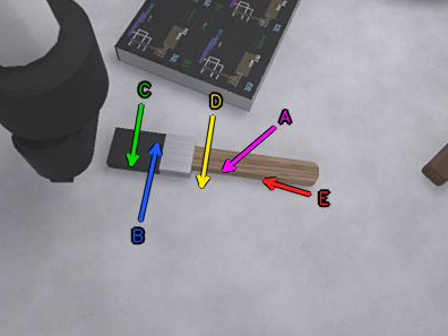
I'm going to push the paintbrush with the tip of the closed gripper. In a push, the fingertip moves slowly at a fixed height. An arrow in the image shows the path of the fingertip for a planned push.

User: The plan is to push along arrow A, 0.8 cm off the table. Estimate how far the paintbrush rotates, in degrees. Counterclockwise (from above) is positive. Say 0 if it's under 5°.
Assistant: -17
